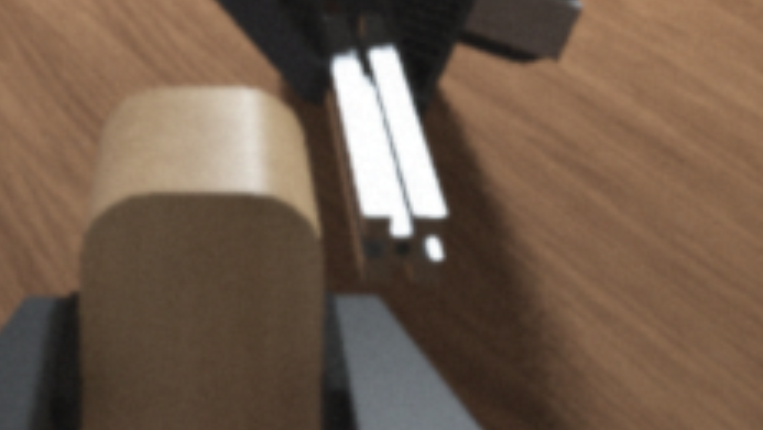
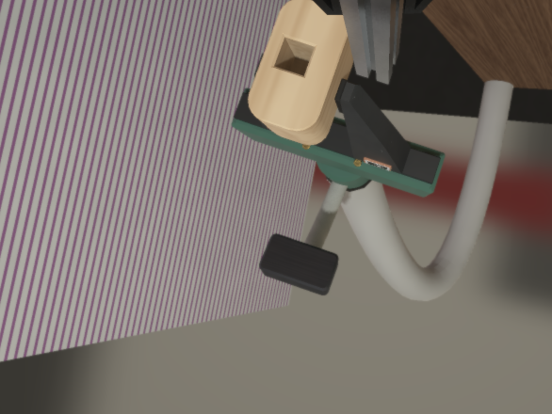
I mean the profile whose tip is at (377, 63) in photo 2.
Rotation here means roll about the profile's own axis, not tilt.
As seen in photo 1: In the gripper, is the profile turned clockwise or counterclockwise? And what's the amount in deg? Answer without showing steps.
counterclockwise, 19°
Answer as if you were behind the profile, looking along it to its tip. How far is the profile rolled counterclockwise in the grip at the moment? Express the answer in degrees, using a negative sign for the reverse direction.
-19
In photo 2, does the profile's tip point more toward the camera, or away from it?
away
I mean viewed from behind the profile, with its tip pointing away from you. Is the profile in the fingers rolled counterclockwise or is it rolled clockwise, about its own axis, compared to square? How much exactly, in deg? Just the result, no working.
clockwise, 19°
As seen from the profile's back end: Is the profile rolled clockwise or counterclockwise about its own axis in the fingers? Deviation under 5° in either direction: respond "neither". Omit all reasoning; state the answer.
clockwise
